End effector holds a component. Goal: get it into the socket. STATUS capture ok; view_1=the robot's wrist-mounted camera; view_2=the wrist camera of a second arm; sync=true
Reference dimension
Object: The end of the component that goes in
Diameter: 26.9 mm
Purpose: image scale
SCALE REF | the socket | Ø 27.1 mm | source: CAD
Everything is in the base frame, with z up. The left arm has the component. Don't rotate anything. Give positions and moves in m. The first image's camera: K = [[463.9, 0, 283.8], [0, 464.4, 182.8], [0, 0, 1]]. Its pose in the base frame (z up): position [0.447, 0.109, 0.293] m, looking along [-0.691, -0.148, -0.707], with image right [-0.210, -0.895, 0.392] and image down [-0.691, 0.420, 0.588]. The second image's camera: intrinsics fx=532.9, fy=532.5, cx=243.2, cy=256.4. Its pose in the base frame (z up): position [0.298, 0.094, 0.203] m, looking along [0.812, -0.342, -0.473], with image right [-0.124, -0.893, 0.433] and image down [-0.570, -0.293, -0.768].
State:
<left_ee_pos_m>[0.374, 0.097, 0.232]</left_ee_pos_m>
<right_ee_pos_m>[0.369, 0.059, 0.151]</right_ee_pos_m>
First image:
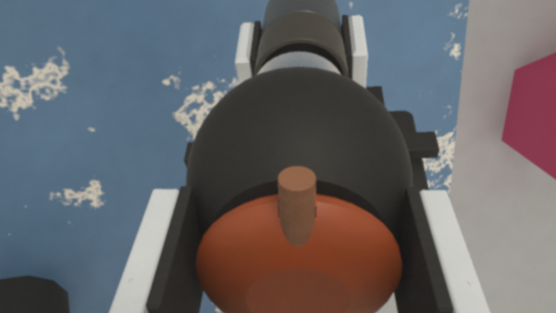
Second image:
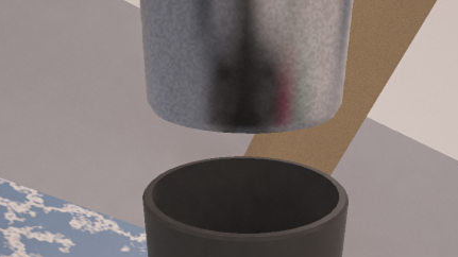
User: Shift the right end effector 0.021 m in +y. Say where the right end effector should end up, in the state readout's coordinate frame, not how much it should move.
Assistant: [0.369, 0.080, 0.151]

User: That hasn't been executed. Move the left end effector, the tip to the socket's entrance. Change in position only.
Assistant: [-0.004, -0.005, -0.010]
